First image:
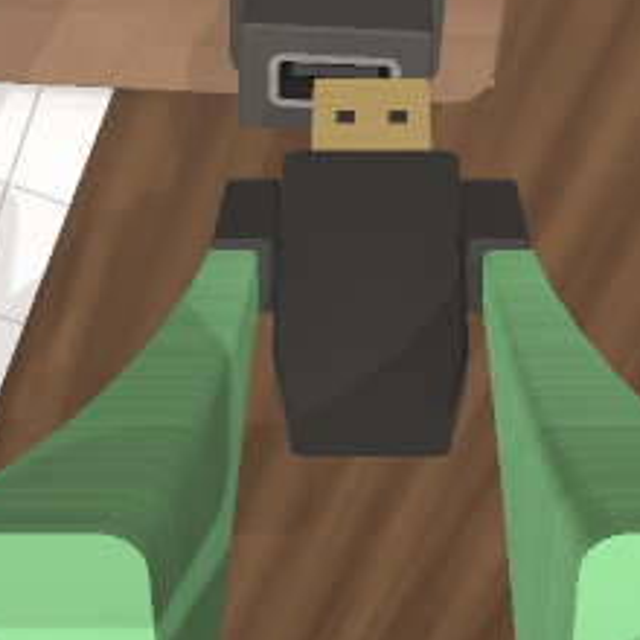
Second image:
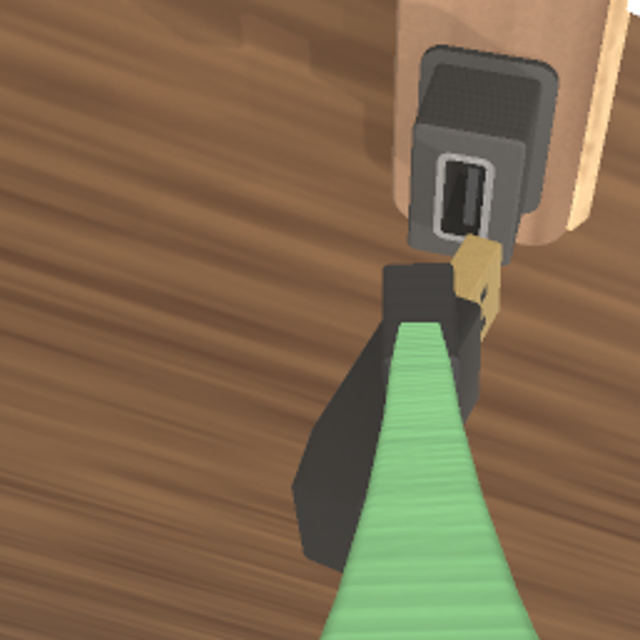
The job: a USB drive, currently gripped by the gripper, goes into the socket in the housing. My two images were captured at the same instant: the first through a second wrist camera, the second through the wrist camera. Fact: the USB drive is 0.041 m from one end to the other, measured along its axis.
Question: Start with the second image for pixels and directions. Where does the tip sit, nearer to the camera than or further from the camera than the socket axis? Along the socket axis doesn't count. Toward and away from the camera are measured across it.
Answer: Further
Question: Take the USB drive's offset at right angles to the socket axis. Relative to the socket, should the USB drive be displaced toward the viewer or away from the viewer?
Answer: Toward the viewer
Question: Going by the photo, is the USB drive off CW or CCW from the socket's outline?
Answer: It's off 3° CCW.
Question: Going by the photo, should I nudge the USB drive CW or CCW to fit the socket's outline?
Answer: Nudge it 3° CW.
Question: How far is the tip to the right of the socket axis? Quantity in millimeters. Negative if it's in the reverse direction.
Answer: 5.0
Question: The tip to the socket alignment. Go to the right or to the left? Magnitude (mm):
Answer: Left, 5.0 mm
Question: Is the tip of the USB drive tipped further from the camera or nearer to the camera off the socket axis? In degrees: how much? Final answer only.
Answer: Nearer, 2 deg
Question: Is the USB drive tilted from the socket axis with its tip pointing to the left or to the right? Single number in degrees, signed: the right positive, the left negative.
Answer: 11
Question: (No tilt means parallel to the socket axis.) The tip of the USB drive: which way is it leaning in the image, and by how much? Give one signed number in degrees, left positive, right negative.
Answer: -11°
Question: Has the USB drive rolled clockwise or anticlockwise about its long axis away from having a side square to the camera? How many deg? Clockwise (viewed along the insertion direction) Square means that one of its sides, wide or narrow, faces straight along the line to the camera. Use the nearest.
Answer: Anticlockwise, 19 deg
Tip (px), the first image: (371, 91)
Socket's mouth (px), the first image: (334, 82)
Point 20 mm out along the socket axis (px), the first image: (329, 196)
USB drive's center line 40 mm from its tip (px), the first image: (370, 427)
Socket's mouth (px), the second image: (462, 200)
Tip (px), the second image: (484, 272)
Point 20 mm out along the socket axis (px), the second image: (427, 314)
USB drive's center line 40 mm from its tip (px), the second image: (334, 529)
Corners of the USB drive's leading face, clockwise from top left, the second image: (467, 232), (502, 242), (499, 310), (466, 300)
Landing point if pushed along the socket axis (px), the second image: (495, 229)
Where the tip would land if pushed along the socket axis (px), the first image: (371, 49)
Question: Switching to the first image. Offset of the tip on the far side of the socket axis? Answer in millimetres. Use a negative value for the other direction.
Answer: -4.4
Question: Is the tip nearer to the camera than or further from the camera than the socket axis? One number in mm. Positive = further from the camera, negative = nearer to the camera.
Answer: -4.4
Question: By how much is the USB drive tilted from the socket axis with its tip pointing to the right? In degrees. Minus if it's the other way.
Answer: 0
